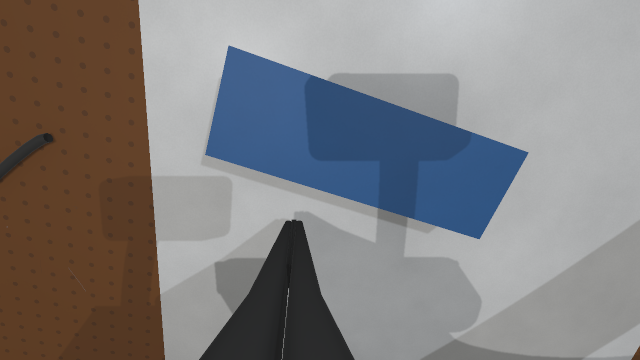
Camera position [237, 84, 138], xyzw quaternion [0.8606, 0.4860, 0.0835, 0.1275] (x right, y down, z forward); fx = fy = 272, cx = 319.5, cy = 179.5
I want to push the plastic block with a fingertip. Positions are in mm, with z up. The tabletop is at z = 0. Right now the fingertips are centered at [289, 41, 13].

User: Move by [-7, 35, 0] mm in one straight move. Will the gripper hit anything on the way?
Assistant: Yes.

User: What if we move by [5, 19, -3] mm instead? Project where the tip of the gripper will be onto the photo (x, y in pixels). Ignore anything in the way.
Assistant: [331, 217]

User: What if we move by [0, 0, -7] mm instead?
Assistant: [295, 224]
